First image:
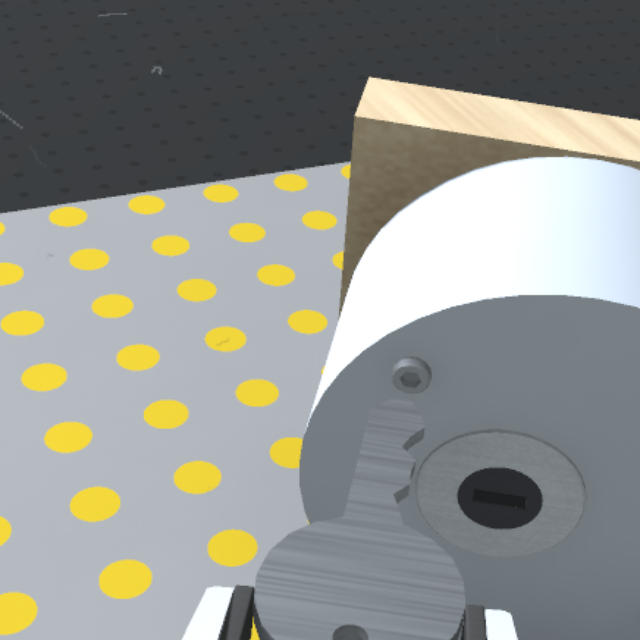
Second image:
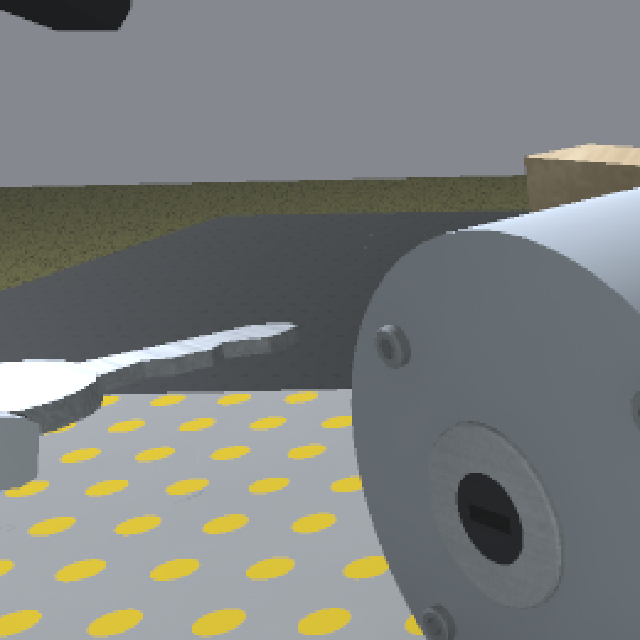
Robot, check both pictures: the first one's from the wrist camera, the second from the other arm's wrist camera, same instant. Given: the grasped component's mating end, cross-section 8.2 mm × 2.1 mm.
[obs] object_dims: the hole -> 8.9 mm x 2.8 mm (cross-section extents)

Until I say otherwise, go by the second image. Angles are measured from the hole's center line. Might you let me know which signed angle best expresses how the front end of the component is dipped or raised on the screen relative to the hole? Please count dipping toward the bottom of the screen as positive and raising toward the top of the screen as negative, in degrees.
+3°

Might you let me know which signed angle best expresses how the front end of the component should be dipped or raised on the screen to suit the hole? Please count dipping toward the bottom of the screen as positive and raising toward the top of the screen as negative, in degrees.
-3°

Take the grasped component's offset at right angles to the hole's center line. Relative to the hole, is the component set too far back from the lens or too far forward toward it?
Too far back from the lens, 4.4 mm.

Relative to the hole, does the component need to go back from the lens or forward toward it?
Forward toward the lens, 4.4 mm.

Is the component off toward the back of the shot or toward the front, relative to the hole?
Toward the back

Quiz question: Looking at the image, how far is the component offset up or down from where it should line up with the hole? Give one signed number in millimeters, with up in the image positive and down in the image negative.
+33.4 mm

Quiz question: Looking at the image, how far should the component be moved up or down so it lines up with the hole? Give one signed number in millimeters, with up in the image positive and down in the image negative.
-33.4 mm
